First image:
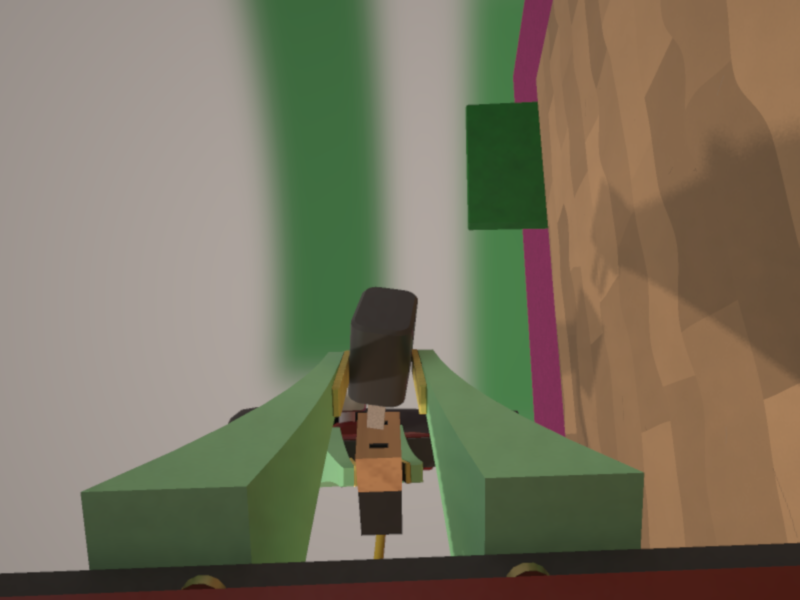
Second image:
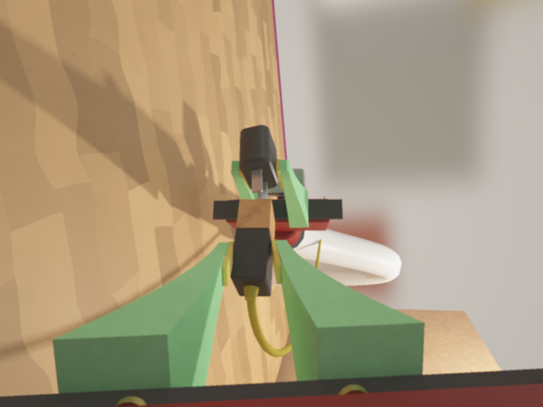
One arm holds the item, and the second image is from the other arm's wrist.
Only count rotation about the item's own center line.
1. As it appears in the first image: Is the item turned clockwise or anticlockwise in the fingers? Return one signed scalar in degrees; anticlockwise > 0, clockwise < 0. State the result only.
-9

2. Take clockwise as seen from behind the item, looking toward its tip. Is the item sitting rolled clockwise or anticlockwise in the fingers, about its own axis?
clockwise
